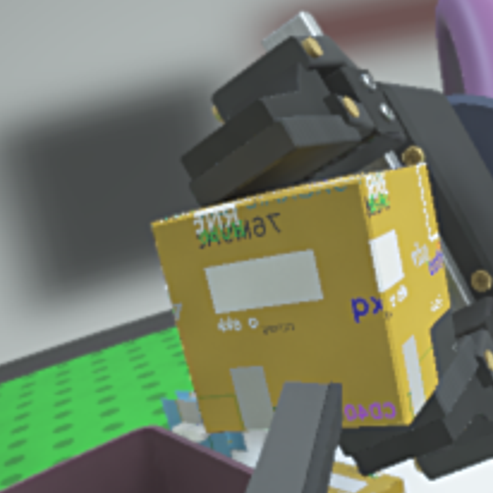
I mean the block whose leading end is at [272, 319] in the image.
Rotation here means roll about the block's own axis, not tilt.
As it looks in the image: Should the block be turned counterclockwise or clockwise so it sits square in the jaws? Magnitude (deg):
Counterclockwise, 19°
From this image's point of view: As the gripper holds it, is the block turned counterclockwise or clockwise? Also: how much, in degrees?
Clockwise, 19°
